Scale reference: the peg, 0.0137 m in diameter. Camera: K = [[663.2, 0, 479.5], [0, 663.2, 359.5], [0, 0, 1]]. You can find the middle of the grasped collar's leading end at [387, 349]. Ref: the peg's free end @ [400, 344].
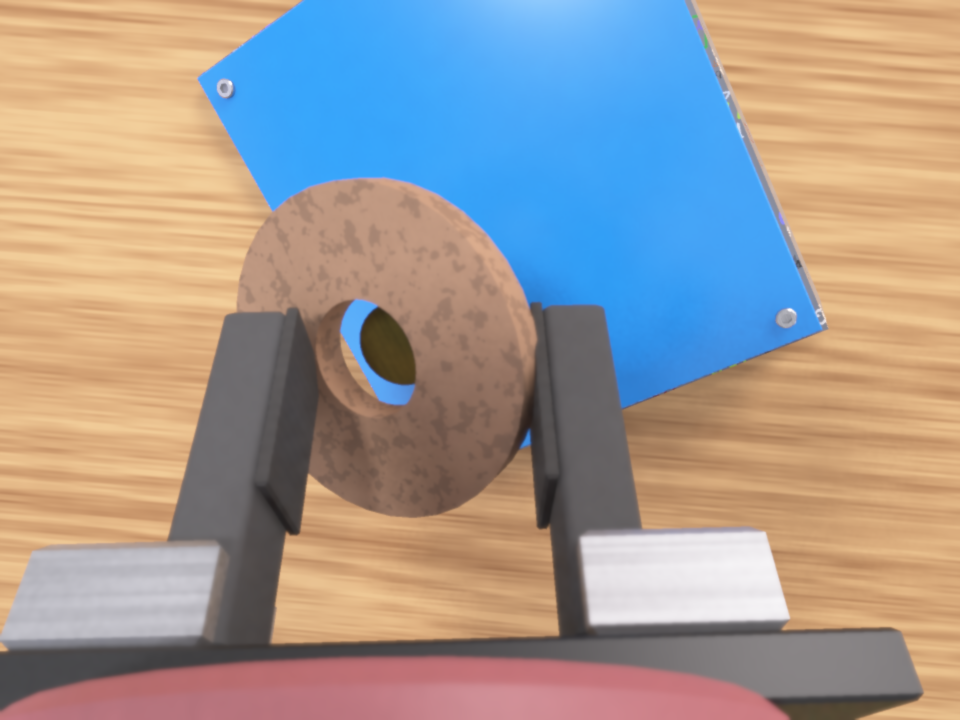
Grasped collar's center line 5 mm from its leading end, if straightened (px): [374, 359]
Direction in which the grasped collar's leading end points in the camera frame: [0.46, -0.29, 0.84]
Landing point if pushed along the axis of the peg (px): [403, 335]
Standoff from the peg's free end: 0.007 m
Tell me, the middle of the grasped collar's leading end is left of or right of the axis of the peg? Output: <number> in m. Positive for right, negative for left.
0.001
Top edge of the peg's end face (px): [398, 301]
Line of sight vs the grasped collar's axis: 40°
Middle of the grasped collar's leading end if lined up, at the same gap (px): [383, 358]
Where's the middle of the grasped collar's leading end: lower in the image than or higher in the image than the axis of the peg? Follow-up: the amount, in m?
Higher, 0.001 m
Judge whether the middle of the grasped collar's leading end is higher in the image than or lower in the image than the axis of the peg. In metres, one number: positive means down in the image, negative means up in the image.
-0.001
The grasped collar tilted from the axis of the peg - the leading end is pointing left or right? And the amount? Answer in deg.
Right, 15°
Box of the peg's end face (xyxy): [359, 301, 442, 385]
